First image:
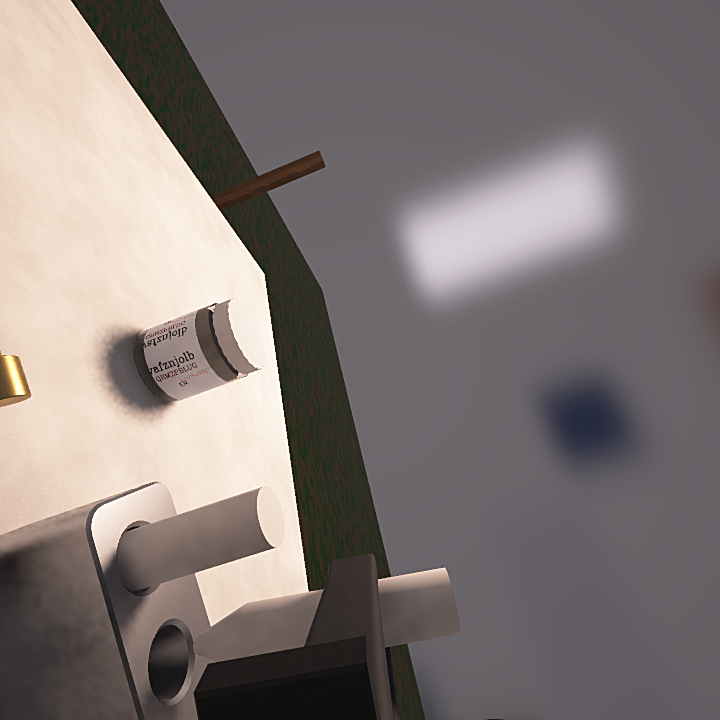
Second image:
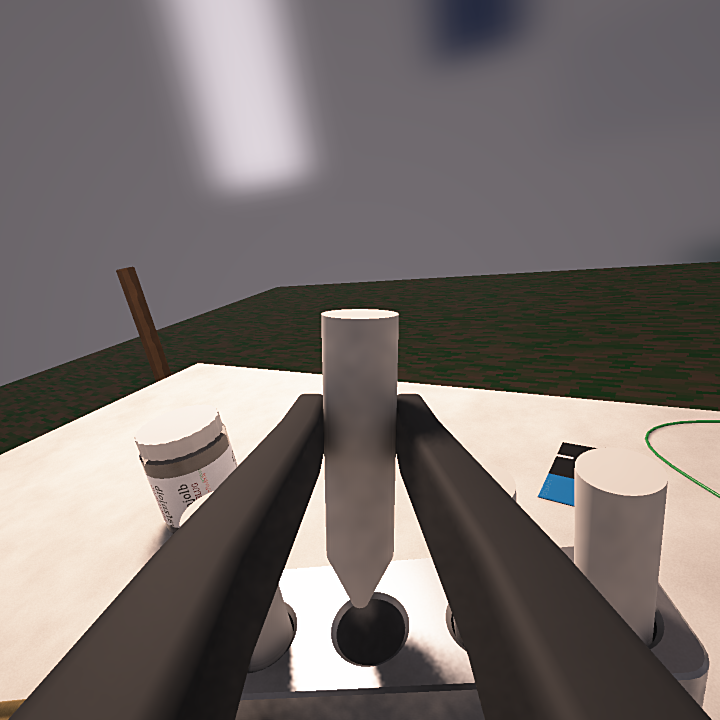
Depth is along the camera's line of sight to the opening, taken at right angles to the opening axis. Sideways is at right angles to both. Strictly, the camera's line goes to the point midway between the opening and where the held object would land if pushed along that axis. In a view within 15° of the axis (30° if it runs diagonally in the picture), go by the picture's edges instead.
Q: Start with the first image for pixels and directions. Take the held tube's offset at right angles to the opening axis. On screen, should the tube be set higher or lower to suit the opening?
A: lower

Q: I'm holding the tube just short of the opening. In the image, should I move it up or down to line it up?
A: down

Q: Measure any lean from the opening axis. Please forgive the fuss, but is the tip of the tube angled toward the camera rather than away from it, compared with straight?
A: Yes

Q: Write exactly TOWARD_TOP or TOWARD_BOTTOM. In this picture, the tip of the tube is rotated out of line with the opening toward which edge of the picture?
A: TOWARD_TOP

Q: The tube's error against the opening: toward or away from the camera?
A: Away
